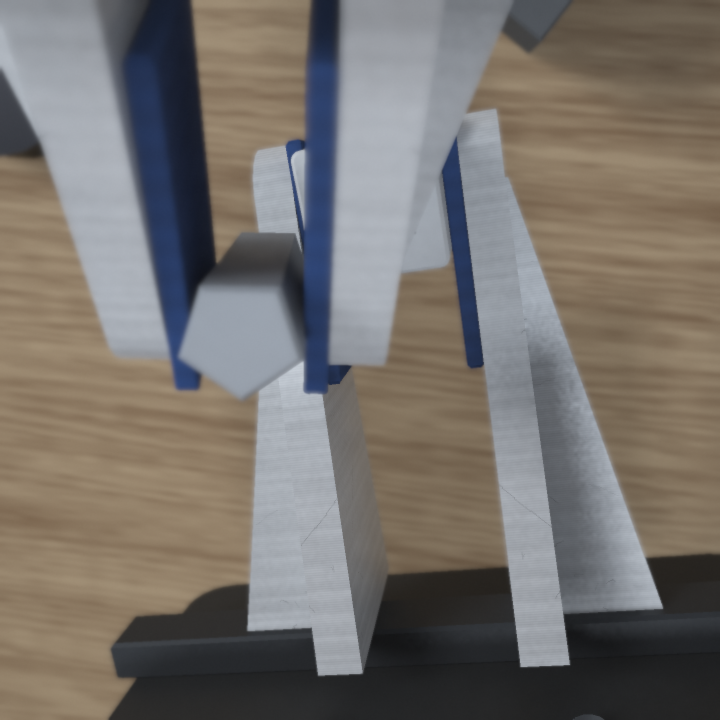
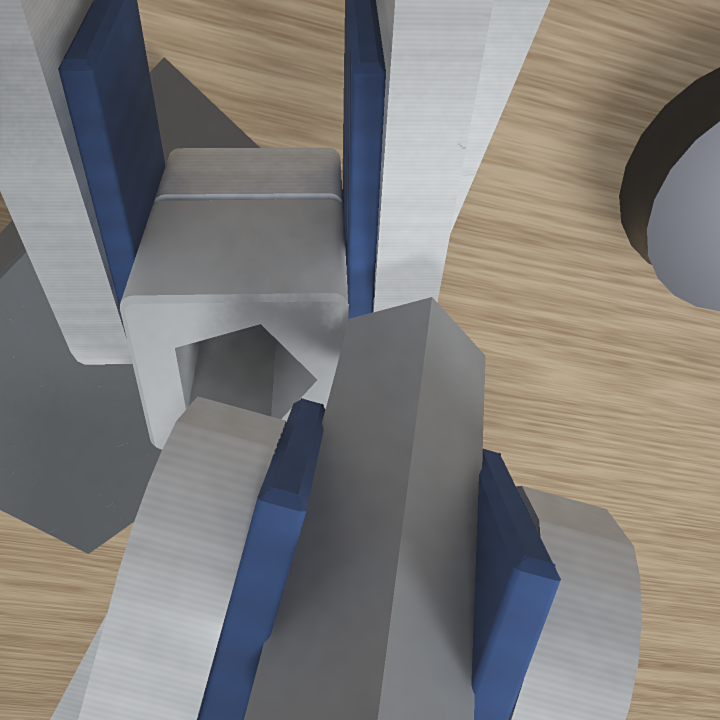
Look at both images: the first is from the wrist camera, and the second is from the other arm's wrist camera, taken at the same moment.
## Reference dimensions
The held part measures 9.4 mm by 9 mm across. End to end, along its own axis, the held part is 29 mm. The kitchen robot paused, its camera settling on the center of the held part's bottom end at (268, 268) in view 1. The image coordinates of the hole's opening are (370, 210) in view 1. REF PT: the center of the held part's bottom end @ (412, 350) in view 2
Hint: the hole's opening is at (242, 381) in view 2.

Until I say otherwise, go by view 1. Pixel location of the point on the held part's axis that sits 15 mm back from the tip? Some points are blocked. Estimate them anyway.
(257, 298)

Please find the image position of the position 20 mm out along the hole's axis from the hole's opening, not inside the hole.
(339, 241)

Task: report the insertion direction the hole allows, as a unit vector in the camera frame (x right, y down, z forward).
[0.14, -0.32, 0.94]

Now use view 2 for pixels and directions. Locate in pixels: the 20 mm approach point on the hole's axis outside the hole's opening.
(214, 630)

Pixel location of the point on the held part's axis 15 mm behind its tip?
(386, 524)

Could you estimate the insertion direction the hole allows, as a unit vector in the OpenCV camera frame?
[-0.05, -0.65, 0.76]

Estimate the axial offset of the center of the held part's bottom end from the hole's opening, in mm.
1.9 mm

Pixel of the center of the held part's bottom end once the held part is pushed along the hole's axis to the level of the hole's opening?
(409, 333)

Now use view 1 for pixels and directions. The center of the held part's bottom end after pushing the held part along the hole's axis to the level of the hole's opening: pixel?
(273, 265)

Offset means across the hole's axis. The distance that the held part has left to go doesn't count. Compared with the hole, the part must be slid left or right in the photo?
Right

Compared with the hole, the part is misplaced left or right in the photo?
Left

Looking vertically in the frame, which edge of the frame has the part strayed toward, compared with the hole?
The bottom edge

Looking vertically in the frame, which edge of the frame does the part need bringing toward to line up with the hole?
The top edge

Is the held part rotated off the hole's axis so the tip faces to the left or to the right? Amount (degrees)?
Left, 11°

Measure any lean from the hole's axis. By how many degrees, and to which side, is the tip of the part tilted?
11° to the left

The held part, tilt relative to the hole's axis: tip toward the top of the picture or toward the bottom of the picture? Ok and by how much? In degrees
Down, 1°

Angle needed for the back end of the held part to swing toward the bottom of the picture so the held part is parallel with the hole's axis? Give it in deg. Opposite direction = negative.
1

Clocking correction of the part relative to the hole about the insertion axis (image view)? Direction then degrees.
CW 6 deg

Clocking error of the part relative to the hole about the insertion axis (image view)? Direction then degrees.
CCW 6 deg

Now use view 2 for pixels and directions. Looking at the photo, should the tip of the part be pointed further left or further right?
It should be pointed further left.

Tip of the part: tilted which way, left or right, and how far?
11° to the right
